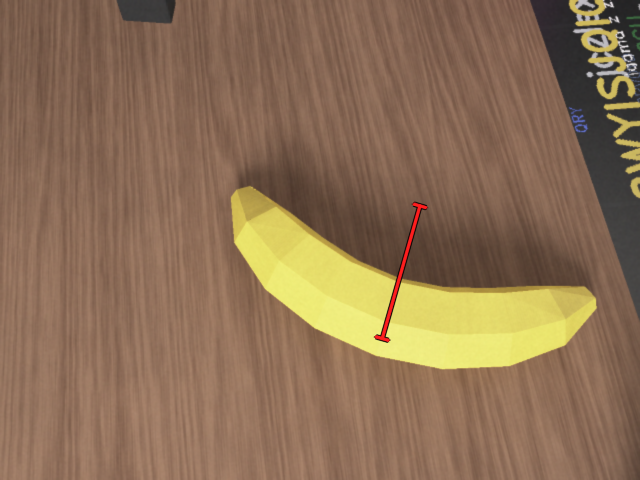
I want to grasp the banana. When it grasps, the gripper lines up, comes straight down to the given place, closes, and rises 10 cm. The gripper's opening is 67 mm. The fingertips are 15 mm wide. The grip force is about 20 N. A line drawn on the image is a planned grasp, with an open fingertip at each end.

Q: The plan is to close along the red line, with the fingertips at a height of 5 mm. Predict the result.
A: A finger hits the banana on the way in.
